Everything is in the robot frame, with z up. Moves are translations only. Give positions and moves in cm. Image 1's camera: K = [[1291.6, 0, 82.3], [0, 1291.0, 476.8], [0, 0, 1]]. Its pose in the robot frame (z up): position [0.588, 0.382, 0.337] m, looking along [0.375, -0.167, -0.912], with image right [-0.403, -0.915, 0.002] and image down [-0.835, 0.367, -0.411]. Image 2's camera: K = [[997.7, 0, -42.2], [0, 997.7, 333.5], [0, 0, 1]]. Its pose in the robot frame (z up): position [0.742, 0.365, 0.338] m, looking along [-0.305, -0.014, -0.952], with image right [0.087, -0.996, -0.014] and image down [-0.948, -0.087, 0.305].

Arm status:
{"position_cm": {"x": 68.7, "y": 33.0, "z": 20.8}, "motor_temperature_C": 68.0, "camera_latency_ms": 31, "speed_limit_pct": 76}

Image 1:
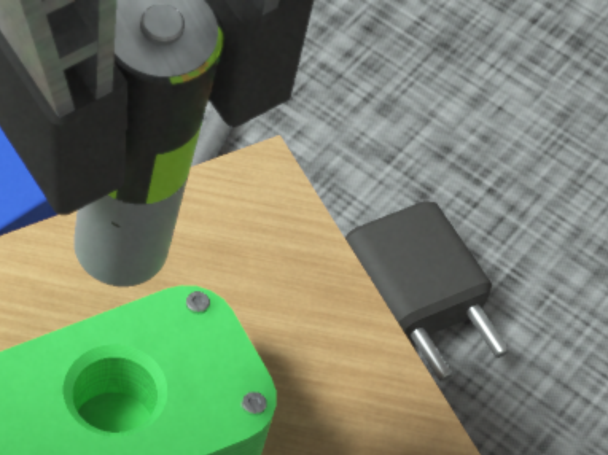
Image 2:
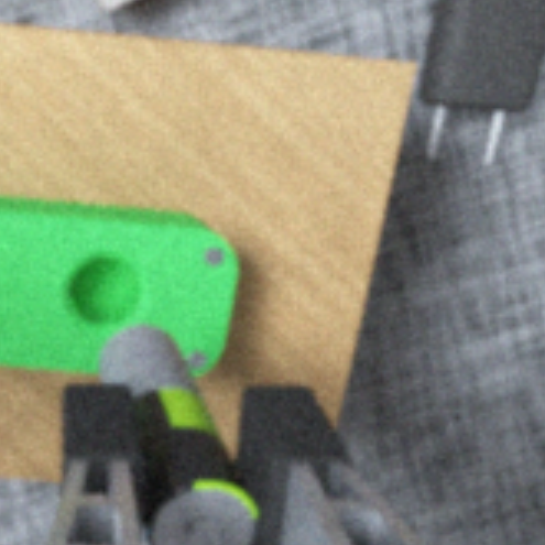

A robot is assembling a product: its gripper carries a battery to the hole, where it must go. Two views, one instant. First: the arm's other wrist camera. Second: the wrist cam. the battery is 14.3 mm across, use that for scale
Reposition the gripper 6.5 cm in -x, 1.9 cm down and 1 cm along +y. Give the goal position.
{"x": 62.2, "y": 34.0, "z": 18.9}
